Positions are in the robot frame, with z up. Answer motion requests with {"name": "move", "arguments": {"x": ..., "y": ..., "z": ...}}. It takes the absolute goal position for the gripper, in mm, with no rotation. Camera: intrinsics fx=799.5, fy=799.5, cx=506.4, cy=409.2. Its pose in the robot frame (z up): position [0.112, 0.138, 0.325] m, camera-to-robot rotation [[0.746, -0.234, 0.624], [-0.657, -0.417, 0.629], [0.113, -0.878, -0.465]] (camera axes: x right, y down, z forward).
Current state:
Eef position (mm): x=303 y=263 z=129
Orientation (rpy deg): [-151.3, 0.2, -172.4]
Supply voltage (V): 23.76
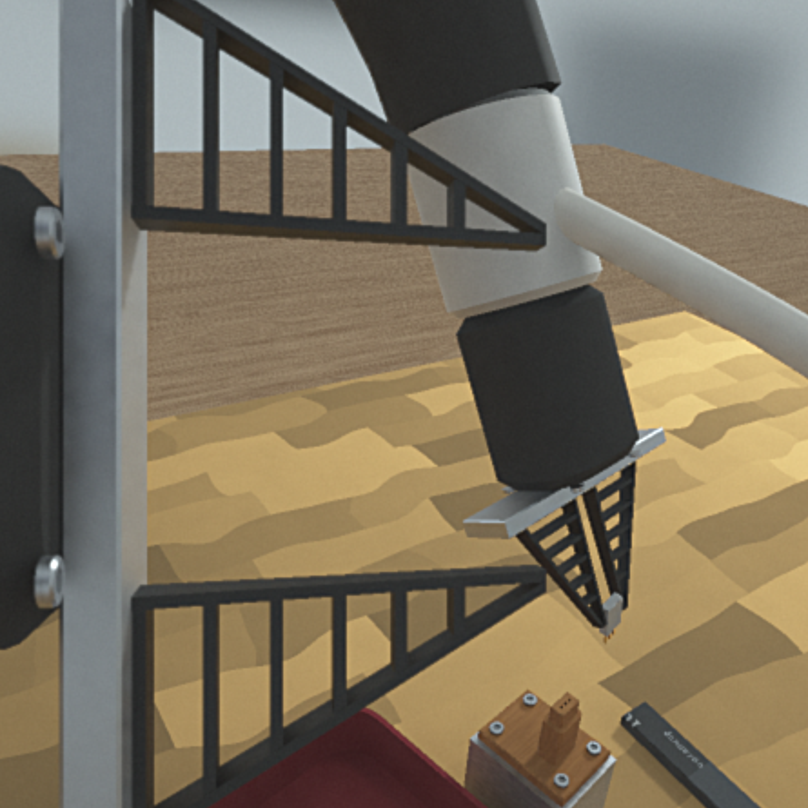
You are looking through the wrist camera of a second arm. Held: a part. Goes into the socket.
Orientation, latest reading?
[-151.3, 0.2, -172.4]
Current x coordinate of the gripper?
303 mm
